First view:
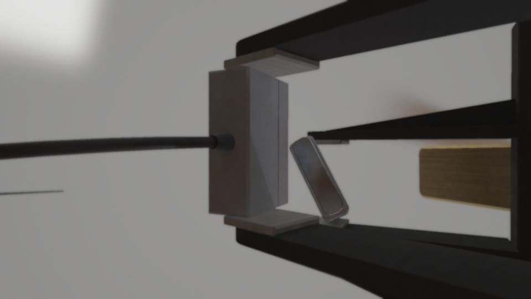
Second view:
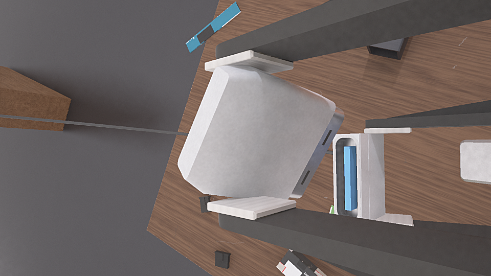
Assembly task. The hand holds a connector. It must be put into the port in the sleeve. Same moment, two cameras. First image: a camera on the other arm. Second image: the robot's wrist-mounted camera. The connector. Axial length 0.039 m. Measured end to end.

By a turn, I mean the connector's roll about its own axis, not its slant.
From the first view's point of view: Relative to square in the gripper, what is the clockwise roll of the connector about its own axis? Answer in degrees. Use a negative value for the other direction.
-28

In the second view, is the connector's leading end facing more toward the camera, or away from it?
away
